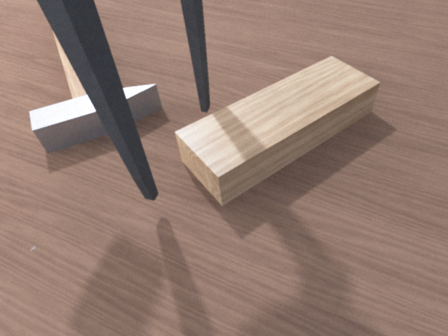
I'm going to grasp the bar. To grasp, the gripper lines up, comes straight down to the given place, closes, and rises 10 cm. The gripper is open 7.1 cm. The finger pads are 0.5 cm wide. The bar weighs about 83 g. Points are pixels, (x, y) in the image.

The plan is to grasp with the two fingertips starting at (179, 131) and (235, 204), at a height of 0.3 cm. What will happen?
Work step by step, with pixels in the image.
Way in: clear.
The fingers overlap it by 2.1 cm from their tips.
Width at the pads: 4.3 cm
Once gripped, the pads press on it head-on.
Weight: about 83 g
Center of mass: (284, 120), 5.8 cm horizontally from the middle of where it's gripped
The pads can hold that.
Answer: It's held firmly, and lifts cleanly.
